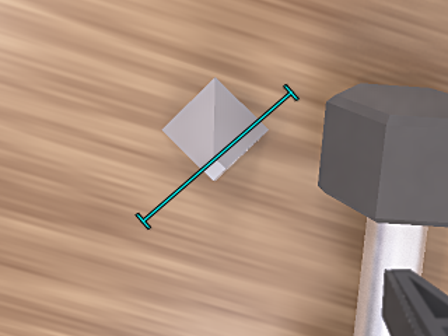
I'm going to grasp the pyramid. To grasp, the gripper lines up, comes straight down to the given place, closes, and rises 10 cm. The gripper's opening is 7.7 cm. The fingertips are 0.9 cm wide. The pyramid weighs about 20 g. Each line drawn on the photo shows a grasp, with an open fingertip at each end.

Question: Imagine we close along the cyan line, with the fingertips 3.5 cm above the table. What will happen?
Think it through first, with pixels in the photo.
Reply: Open fingertips: (143, 221) and (291, 92)
Way in: clear.
The fingers overlap it by 1.5 cm from their tips.
Width at the pads: 1.4 cm
Once gripped, the pads press on it about 15° from head-on.
Weight: about 20 g
Center of mass: (214, 140), 0.2 cm horizontally from the middle of where it's gripped
The pads can hold that.
Answer: It's held firmly, and lifts cleanly.
